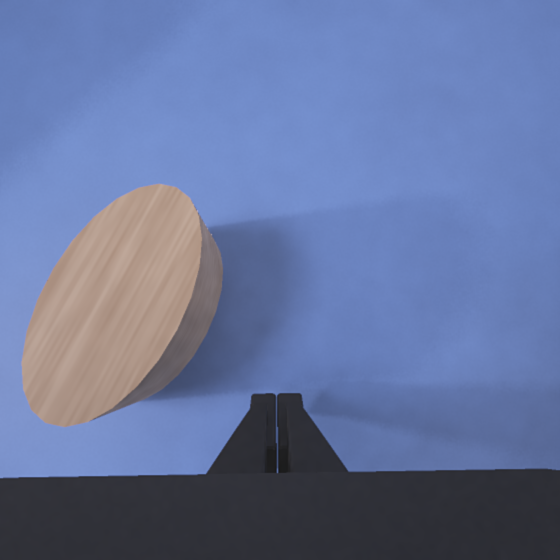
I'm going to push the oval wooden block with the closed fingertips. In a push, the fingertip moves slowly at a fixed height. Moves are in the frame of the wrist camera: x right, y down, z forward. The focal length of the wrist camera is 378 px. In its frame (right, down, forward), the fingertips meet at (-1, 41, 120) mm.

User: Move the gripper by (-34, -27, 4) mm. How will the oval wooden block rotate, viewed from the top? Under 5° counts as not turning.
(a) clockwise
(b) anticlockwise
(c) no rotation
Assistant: c

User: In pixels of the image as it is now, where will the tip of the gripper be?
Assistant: (173, 321)
